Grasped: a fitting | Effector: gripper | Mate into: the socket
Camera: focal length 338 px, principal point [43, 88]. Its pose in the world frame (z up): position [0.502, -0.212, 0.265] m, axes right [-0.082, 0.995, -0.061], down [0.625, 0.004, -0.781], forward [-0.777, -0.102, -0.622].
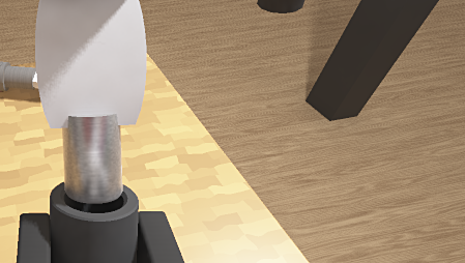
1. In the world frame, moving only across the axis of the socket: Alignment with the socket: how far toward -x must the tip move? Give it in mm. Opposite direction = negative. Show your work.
Move to the right ≈ 0.0 mm, along [0.04, 1.00, 0.02]
Move away from the viewer ≈ 0.0 mm, along [-0.88, 0.05, -0.48]
x: 0.0 × 0.04 + 0.0 × -0.88 = 0.0 mm
Answer: 0.0

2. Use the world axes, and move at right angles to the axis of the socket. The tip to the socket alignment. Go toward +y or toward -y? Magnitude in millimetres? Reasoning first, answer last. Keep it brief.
Move to the right ≈ 0.0 mm, along [0.04, 1.00, 0.02]
Move away from the viewer ≈ 0.0 mm, along [-0.88, 0.05, -0.48]
y: 0.0 × 1.0 + 0.0 × 0.05 = 0.0 mm
Answer: 0.0 mm

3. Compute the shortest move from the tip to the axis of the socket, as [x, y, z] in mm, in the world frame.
[0.0, 0.0, 0.0]

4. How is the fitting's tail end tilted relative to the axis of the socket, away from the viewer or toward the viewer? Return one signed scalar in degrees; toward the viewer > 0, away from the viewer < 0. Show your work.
If it were straight, the fitting would be seen about 63° from end-on
It's seen about 67° from end-on
Its tail end leans 67 - 63 = 4° away from the viewer, so its tip points toward the viewer
Answer: -4

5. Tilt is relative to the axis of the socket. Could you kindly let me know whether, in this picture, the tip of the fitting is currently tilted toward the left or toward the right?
The tip is tilted toward the right.

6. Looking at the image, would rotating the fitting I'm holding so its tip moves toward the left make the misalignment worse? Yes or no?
No

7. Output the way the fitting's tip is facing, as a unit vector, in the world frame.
[0.54, 0.05, -0.84]

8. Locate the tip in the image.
[93, 191]

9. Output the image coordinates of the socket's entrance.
[93, 195]

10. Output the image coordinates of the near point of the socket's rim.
[93, 211]

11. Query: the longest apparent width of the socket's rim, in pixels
60 px

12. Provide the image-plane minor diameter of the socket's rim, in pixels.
29 px

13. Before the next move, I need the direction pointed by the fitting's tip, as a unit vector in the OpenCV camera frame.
[0.05, 0.99, 0.10]

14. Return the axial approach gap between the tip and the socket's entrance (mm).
1.0 mm

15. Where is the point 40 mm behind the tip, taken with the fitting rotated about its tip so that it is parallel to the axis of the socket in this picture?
[95, 34]

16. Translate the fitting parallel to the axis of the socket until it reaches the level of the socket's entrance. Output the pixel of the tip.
[93, 195]
